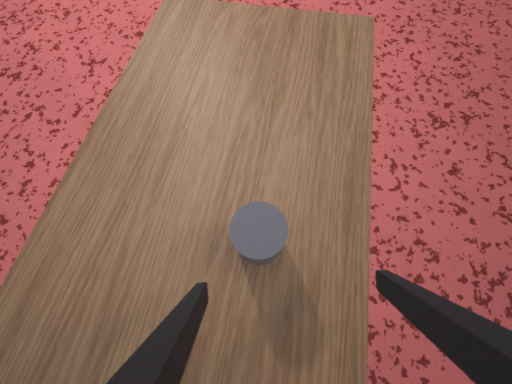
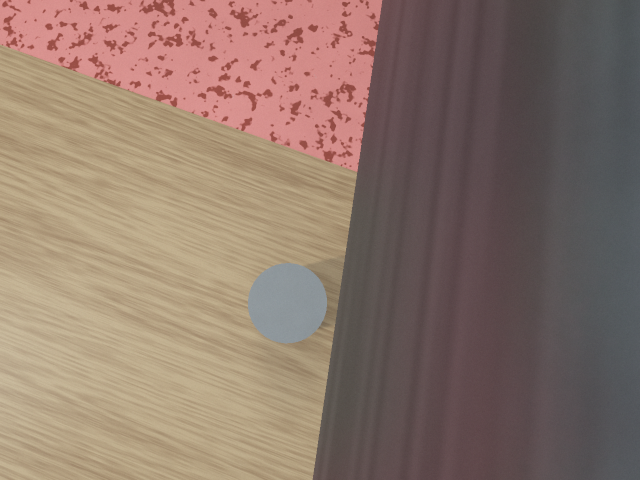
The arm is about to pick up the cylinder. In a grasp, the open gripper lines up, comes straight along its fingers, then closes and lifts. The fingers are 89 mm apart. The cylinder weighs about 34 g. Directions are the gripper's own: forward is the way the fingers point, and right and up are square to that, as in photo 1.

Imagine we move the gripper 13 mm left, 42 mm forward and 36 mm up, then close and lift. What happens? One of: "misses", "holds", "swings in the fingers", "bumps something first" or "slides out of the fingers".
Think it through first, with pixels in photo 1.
Open fingertips: (196, 213) and (323, 204)
Their height above the table: 18 mm
Way in: clear.
The fingers overlap it by 28 mm from their tips.
Width at the pads: 33 mm
Once gripped, the pads press on it about 5° from head-on.
Weight: about 34 g
Center of mass: (259, 236)
The pads can hold that.
Answer: holds

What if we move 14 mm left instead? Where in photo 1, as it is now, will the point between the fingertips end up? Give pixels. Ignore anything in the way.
(265, 287)

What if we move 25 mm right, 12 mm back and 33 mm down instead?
(352, 358)
